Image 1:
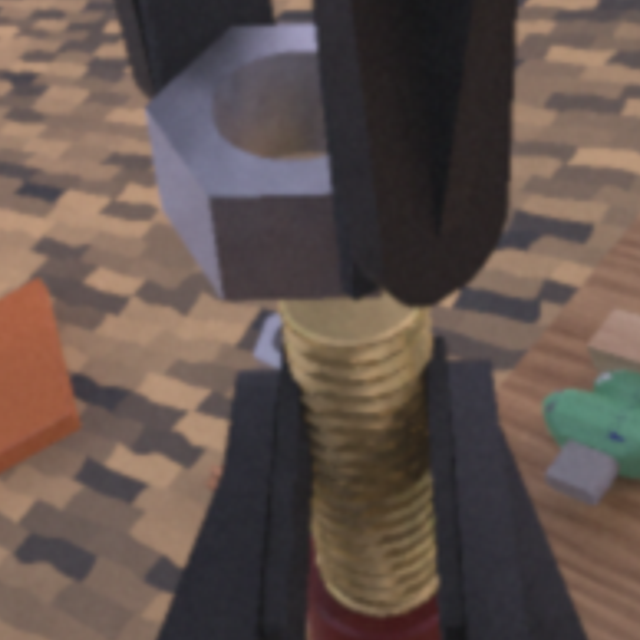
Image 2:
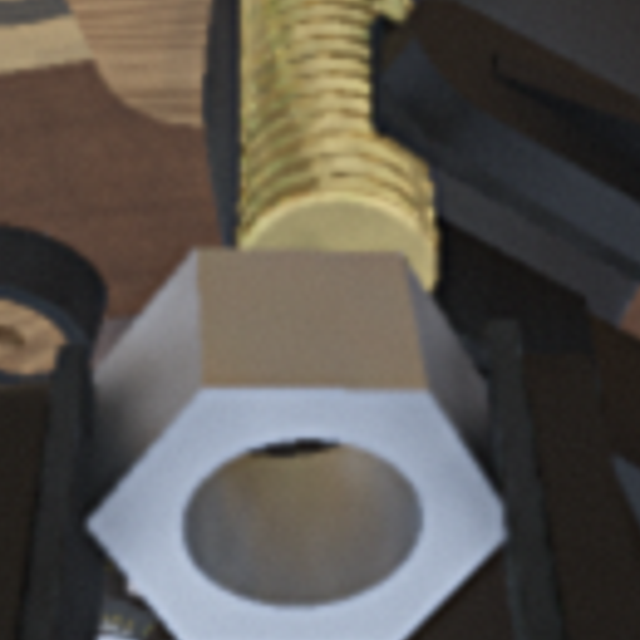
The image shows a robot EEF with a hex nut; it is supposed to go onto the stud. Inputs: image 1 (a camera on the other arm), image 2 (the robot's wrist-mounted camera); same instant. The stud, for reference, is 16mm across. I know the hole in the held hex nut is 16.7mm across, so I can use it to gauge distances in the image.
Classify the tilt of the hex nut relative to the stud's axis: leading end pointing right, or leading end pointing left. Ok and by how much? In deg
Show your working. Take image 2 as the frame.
Leading end at (287, 377)
10 mm back along its center line: (297, 484)
If it were straight, that would be at (288, 484)
The difference has a component of 9.3 px right
At about 14.25 px/mm, that's 9.3 / 14.25 = 0.7 mm
Its back end leans asin(0.7 / 10) = 4° that way, so its leading end points left
Answer: Left, 4°

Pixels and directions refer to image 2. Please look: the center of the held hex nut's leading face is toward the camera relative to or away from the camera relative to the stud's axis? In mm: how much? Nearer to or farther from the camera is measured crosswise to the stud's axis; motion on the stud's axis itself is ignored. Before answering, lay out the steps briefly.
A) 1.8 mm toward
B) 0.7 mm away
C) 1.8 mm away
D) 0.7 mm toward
Image 2: leading end at (287, 377), stud at (338, 271)
Image 1: leading end at (306, 206), stud at (351, 287)
Let g be the gap along the axis, d the offset away from image 2's camera, and s the offset to the right in image 2
s ≈ -4.2 mm
In image 2 it looks 7.6 mm out along the axis: 0.69 g + 0.73 d + 0.01 s = 7.6
In image 1 it looks 8.5 mm out along the axis: 0.72 g - 0.35 d - 0.6 s = 8.5
Solving: g = 9.2 mm, d = 1.8 mm
Answer: C

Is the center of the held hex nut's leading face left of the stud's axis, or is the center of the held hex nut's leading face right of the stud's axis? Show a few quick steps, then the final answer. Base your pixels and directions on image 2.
Leading end at (287, 377), stud at (338, 271)
Gap along the axis ≈ 9.2 mm
Pushed straight on, it lands at (285, 289)
Its miss has a component of 53.1 px left
Scale that way ≈ 12.77 px/mm
Offset = 53.1 / 12.77 = 4.2 mm
Answer: Left
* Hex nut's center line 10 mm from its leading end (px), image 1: (299, 131)
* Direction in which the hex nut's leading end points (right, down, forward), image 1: [0.06, 0.82, 0.57]
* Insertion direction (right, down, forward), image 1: [0.10, 0.85, 0.52]
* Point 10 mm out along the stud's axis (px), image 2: (342, 367)
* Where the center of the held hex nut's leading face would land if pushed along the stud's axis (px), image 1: (315, 274)
